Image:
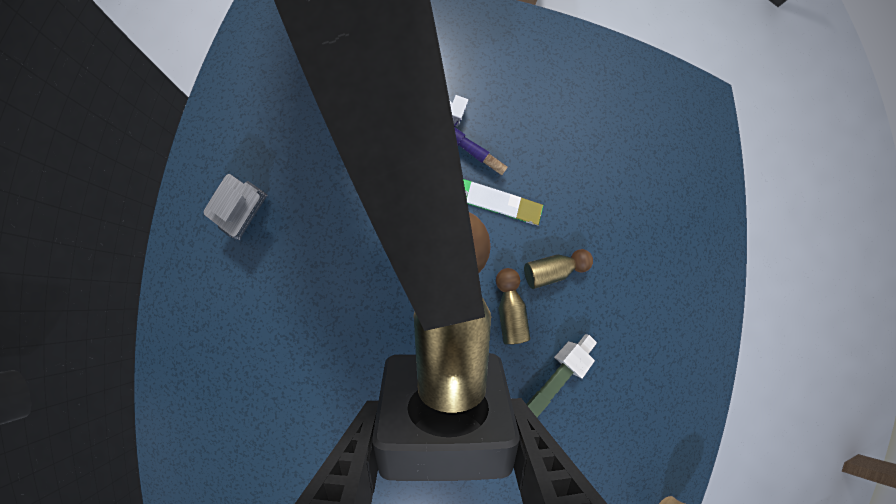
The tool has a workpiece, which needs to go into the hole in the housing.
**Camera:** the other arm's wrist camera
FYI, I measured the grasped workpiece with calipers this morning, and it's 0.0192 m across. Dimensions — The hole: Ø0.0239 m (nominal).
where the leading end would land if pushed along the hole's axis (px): (451, 406)
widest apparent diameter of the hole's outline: 81 px
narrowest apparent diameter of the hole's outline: 56 px
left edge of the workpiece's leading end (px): (419, 389)
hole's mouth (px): (448, 406)
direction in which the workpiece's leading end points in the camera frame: [0.01, 0.93, 0.37]
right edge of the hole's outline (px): (488, 406)
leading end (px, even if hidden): (451, 389)
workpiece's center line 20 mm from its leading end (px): (452, 332)
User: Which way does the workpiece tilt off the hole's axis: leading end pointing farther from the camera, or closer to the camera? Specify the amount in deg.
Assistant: 0 degrees
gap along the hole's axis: 7.1 mm
